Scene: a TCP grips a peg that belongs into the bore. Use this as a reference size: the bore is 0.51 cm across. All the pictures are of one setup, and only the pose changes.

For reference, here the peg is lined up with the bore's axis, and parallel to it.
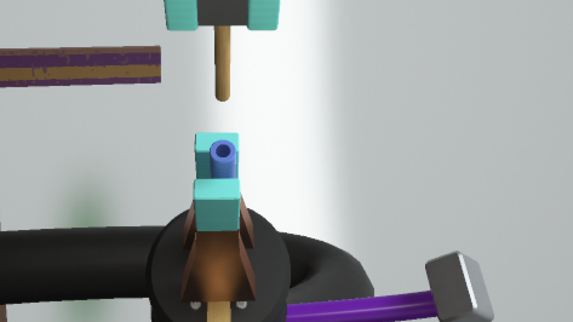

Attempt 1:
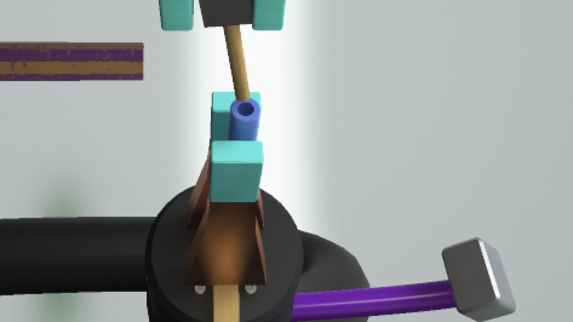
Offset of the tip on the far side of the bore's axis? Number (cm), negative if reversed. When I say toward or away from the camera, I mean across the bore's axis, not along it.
0.28
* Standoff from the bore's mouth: 0.27 cm

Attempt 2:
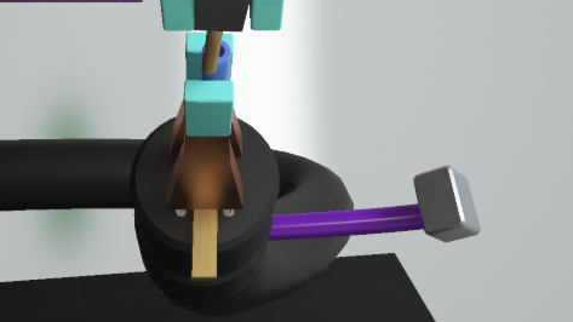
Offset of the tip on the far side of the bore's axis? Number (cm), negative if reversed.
-0.66
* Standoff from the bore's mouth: 0.05 cm

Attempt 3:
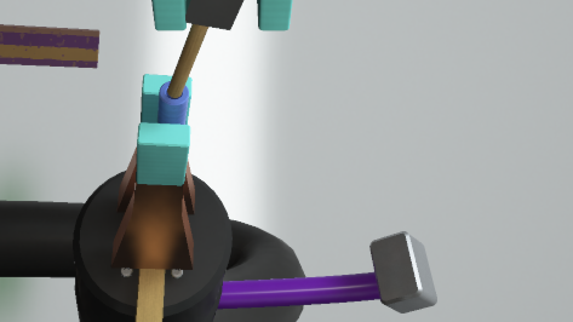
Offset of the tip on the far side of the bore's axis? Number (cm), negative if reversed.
-0.17
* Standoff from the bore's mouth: 0.27 cm

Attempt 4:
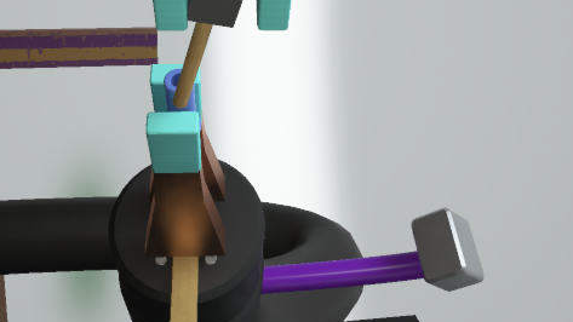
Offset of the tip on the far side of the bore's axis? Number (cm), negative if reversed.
-0.87
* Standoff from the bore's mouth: 0.07 cm

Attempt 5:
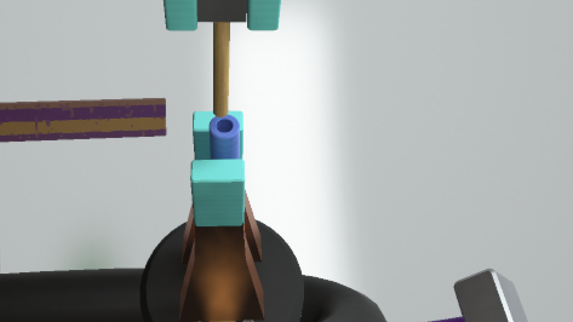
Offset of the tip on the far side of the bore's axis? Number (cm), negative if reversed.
0.24
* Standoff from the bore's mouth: 0.35 cm

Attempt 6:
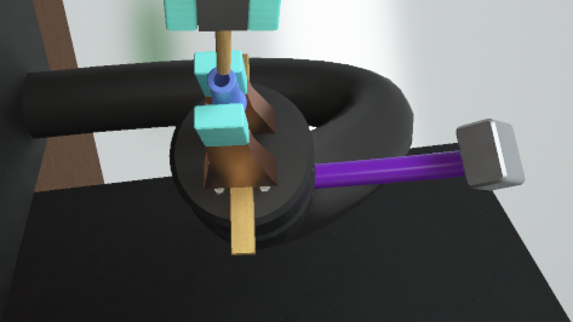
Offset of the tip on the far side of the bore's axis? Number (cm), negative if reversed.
0.21
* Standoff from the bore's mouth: 0.27 cm

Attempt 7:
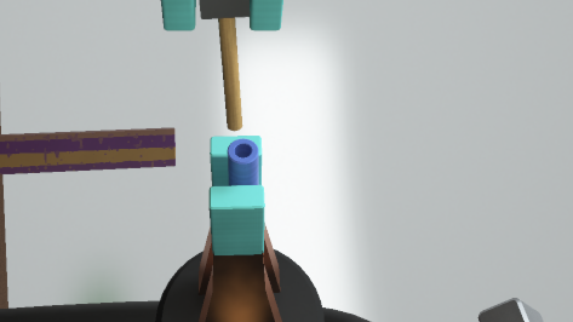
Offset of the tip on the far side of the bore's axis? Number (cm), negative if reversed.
0.39
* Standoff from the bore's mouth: 0.64 cm
